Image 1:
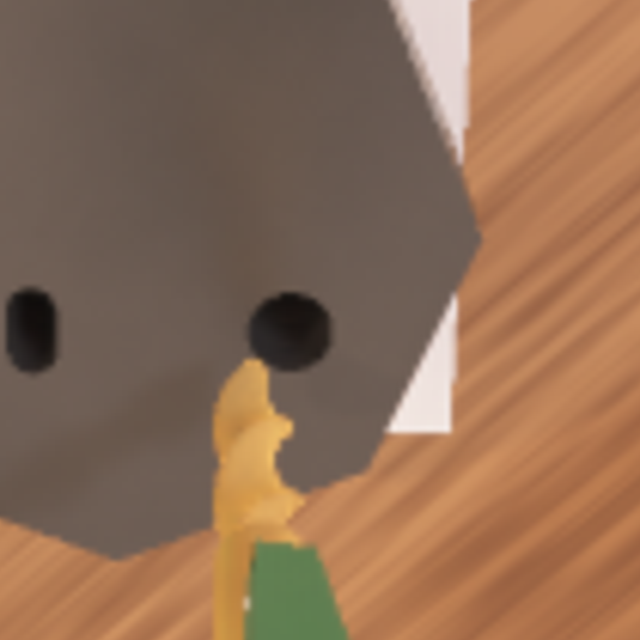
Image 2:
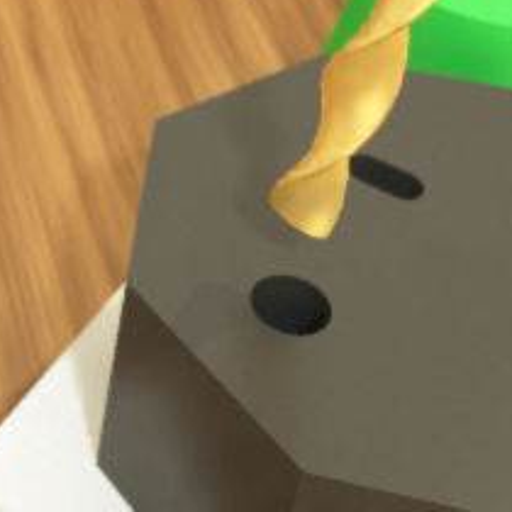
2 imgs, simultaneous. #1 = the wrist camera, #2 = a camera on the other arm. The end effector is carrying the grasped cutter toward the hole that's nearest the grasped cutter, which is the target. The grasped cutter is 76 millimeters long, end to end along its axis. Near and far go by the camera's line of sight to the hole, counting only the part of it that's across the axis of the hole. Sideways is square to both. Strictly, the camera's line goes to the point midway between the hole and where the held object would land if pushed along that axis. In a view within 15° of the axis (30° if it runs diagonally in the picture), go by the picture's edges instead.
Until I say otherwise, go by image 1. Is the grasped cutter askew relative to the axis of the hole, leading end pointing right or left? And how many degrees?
left, 1°
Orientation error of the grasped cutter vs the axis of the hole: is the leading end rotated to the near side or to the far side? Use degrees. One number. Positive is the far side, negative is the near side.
8
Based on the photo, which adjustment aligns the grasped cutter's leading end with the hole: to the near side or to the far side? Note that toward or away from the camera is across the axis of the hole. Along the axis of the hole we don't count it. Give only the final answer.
near side
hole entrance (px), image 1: (290, 332)
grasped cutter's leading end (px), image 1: (251, 393)
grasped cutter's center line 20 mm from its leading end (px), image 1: (255, 465)
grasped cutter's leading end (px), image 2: (298, 215)
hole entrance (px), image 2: (290, 304)
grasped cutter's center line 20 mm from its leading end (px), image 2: (357, 87)
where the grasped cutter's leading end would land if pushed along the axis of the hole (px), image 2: (284, 272)
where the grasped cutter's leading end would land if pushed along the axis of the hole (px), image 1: (250, 355)
